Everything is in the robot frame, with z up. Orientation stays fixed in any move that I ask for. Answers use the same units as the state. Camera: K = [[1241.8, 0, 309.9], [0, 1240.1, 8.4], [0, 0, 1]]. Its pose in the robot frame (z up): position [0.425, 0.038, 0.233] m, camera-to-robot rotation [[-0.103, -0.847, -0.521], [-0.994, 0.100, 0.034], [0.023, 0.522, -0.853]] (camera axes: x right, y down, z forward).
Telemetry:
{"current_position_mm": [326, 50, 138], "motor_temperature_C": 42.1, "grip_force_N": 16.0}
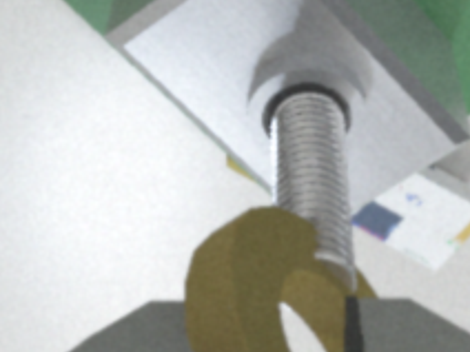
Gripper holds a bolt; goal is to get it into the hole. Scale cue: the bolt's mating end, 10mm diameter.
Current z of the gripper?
138 mm
